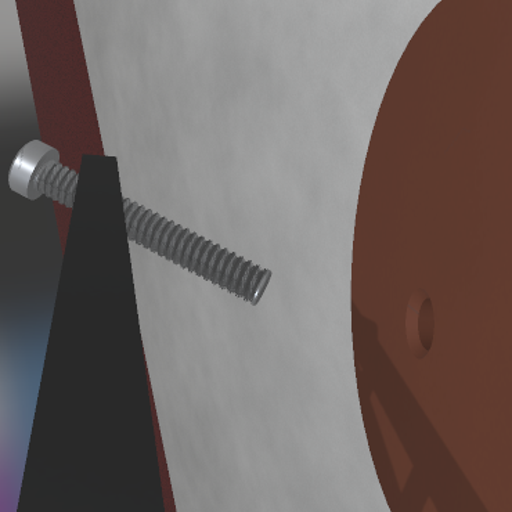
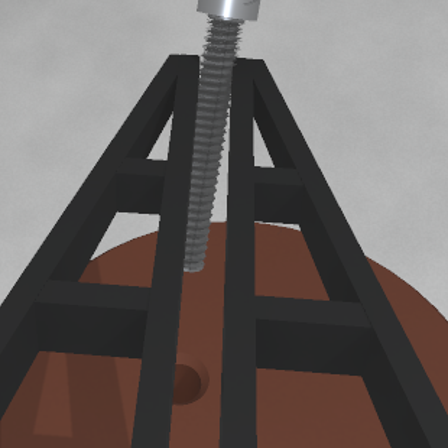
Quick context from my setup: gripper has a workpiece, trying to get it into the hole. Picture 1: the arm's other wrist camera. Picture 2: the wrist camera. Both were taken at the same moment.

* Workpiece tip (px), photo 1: (263, 289)
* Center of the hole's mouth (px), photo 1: (419, 323)
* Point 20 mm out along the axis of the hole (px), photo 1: (276, 309)
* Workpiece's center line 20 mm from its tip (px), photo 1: (144, 227)
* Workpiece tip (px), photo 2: (184, 265)
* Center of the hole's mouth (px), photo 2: (179, 378)
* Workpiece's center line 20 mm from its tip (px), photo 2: (206, 138)
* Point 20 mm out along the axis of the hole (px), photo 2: (182, 292)
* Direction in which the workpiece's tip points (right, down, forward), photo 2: [-0.16, 0.99, 0.05]
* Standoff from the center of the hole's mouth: 21.2 mm
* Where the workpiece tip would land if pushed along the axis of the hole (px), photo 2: (180, 355)
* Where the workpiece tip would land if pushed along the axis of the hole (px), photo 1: (410, 302)
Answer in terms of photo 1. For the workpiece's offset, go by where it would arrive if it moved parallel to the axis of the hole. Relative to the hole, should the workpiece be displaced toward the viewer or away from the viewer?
Toward the viewer
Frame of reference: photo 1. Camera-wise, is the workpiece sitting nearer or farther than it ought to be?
farther
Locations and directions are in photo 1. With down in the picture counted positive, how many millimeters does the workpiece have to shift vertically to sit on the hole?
2.8 mm
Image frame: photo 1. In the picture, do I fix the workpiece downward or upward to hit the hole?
Fix it downward in the picture.
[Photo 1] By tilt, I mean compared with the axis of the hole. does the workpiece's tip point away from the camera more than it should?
no
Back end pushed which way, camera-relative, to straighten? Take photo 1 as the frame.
Toward the camera.
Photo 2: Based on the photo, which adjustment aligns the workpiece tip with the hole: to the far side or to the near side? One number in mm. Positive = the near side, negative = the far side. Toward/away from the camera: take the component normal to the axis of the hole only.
4.3
